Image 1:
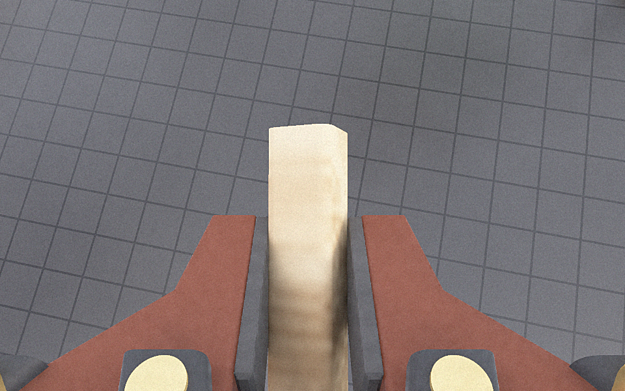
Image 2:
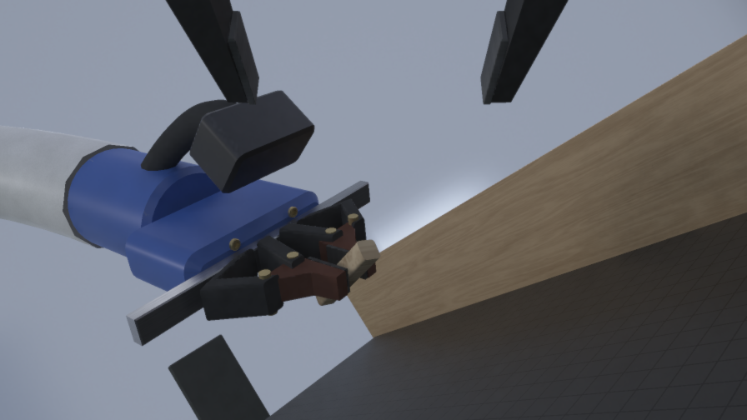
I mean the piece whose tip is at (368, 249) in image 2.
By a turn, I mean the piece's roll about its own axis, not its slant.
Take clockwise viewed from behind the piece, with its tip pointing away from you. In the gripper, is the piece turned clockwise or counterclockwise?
Counterclockwise
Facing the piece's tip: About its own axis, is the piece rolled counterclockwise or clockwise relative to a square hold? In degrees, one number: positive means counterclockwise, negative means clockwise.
-23
